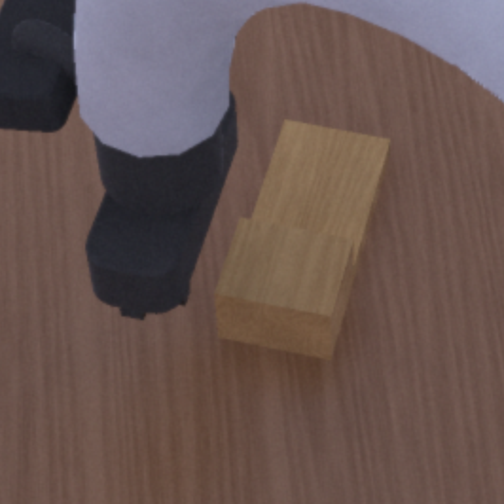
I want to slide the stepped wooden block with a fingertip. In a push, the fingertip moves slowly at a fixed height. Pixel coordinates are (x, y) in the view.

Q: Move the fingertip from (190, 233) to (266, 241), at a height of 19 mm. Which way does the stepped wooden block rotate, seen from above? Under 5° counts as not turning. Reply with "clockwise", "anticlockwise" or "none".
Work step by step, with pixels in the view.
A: In the view, it goes mostly right.
The center of mass is at (299, 251). Projected to the push's height, it's at (298, 245).
The push's line passes through the center of mass.
Pushing right, through the center of mass, slides it with almost no turn.
Answer: none
